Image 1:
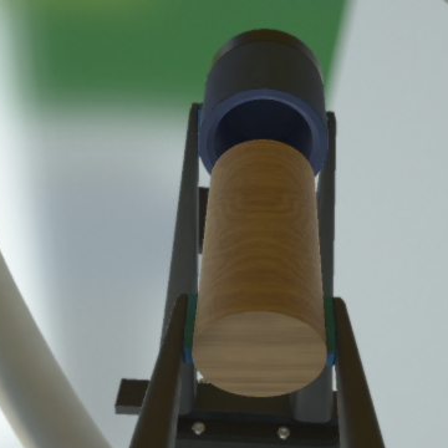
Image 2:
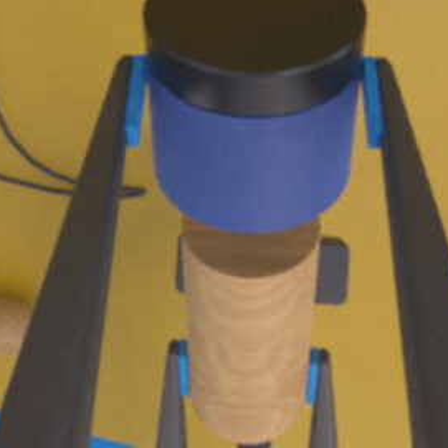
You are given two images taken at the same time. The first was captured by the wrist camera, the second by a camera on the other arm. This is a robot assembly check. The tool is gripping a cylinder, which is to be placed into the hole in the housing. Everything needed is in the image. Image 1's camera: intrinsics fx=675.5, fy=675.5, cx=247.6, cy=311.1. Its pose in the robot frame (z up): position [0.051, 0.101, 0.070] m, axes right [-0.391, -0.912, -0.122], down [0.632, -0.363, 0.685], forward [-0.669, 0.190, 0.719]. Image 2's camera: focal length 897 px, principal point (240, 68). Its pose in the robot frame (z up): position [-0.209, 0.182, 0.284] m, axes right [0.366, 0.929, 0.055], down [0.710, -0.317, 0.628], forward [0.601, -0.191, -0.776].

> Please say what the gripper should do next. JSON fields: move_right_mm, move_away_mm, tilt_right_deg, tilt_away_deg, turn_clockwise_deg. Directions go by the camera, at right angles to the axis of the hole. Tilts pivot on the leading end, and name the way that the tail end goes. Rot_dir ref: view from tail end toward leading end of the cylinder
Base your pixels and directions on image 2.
{"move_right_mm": 0.0, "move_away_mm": 0.0, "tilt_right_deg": 0, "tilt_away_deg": 0, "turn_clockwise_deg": 0}
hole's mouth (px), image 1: (263, 147)
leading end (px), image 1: (262, 184)
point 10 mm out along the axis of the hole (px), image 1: (262, 169)
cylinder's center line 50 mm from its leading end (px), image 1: (259, 334)
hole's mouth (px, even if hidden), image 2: (252, 160)
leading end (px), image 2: (250, 223)
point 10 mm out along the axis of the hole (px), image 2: (251, 199)
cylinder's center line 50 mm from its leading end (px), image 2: (248, 374)
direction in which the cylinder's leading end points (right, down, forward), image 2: [0.00, -0.79, -0.62]
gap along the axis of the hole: 16.5 mm
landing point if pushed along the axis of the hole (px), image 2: (252, 160)
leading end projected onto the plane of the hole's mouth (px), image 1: (263, 147)
